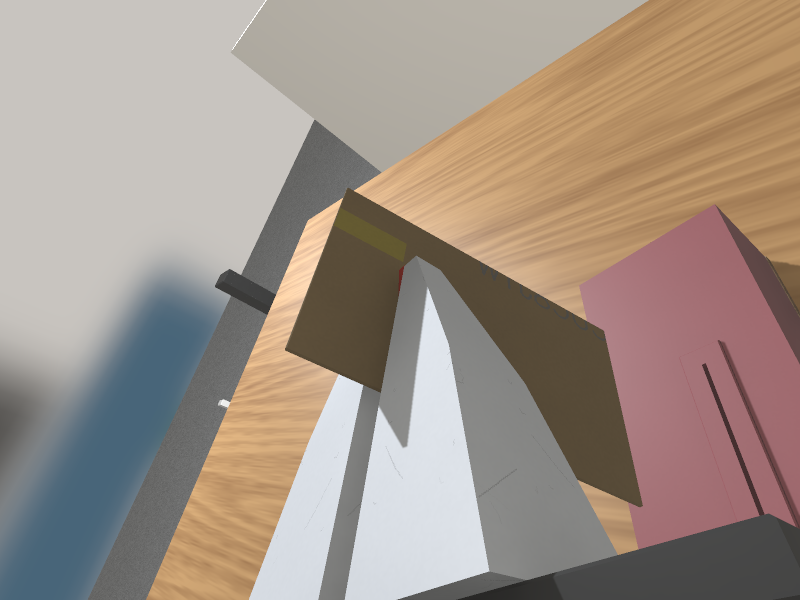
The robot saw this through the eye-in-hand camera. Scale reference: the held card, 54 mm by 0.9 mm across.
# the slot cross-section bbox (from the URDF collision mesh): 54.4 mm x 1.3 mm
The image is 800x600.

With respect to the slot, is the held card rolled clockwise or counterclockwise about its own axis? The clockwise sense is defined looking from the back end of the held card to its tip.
Counterclockwise
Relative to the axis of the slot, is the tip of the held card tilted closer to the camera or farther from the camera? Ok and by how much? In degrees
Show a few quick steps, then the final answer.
If it were straight, the held card would be seen about 38° from end-on
It's seen about 49° from end-on
Its back end leans 49 - 38 = 11° farther from the camera, so its tip points closer to the camera
Answer: Closer, 11°
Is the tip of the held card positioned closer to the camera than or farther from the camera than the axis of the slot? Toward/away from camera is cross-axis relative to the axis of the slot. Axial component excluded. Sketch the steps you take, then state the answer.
Tip at (619, 406), slot at (733, 442)
Gap along the axis ≈ 43.9 mm
Pushed straight in, it lands at (705, 457)
Its miss has a component of 15.1 px farther from the camera
Scale that way ≈ 3.53 px/mm
Offset = 15.1 / 3.53 = 4.3 mm
Answer: Farther
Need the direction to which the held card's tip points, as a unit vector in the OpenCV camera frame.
[0.86, 0.44, 0.28]
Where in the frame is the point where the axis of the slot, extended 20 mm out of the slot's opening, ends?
(698, 419)
